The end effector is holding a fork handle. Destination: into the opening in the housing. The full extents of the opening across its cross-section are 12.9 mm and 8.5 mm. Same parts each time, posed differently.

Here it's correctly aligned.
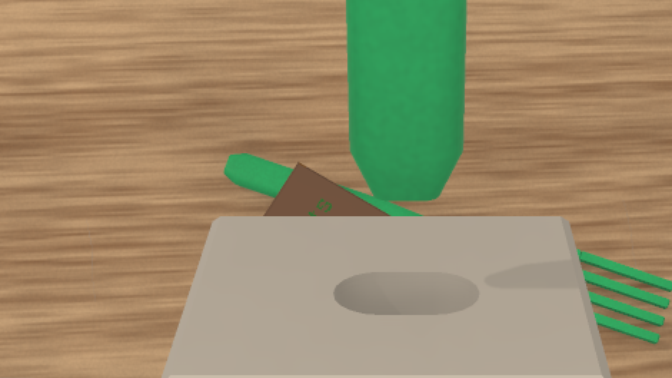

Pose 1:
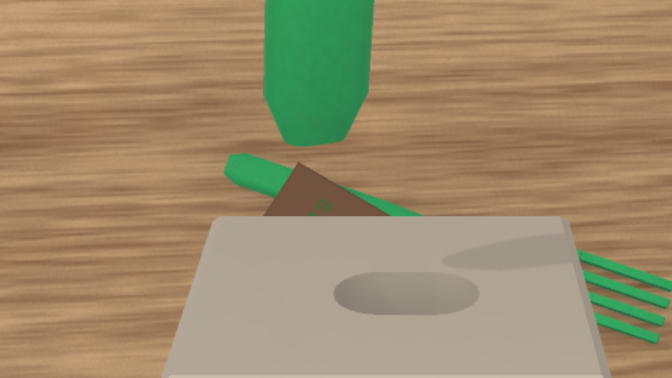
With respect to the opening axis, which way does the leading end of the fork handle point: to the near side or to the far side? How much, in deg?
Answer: 0°

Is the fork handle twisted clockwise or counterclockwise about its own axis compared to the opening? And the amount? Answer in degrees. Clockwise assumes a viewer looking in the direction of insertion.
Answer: counterclockwise, 34°
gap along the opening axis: 13 mm

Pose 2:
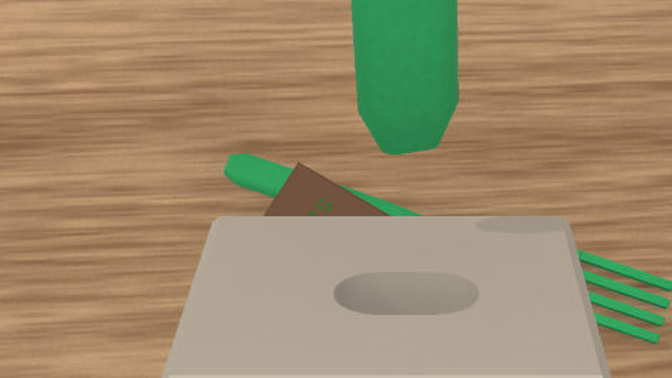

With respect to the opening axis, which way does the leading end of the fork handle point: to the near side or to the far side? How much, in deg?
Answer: far side, 5°

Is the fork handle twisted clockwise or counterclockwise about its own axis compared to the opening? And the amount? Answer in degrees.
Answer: counterclockwise, 17°
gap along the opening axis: 9 mm

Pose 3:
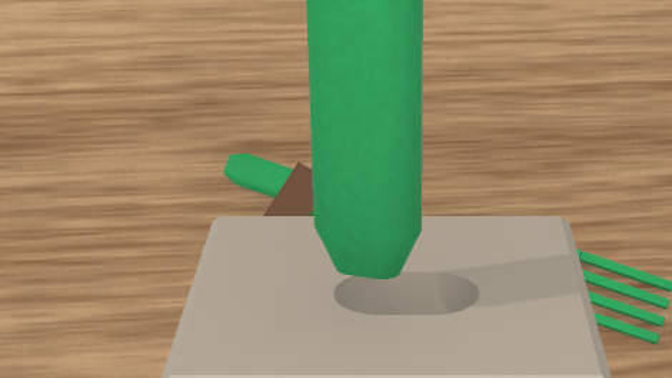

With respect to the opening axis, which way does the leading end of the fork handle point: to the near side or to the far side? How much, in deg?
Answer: near side, 4°

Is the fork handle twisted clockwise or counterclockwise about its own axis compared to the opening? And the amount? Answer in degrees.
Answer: clockwise, 21°
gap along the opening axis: 3 mm

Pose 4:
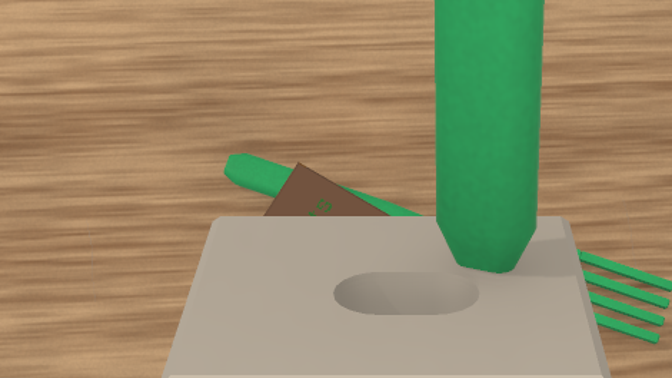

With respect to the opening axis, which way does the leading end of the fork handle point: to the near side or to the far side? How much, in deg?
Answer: 0°

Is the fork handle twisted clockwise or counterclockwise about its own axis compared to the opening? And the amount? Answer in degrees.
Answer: clockwise, 28°
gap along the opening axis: 0 mm

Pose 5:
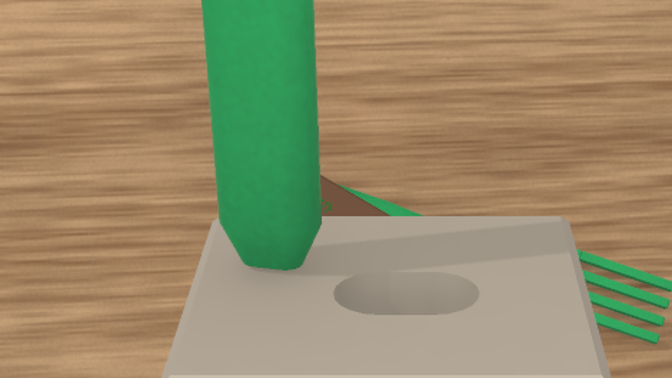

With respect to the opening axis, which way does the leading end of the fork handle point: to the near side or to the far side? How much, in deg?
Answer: 0°

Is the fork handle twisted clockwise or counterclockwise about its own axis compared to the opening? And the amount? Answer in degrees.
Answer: clockwise, 14°
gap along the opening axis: 1 mm

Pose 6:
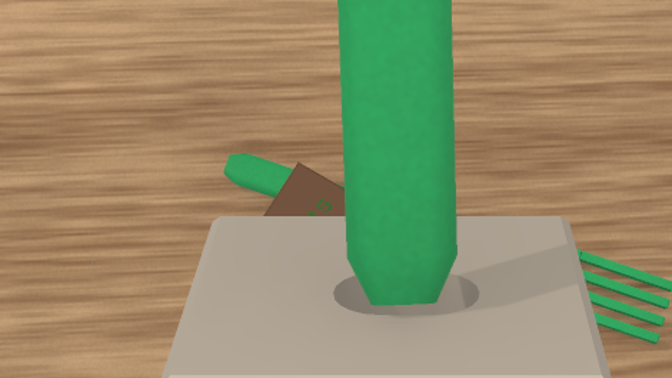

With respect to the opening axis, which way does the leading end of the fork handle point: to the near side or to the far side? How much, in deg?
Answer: near side, 22°

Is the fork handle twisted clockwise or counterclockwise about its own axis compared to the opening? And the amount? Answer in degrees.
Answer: counterclockwise, 8°
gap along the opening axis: 1 mm

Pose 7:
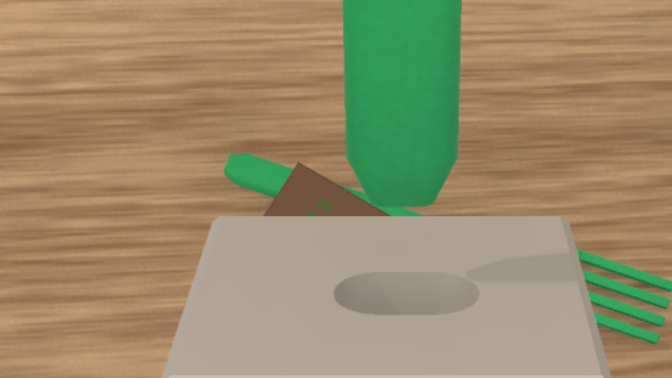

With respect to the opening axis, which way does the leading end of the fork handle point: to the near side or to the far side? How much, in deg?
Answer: 0°

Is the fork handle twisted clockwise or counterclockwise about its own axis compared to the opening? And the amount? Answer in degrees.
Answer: 0°
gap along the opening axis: 8 mm
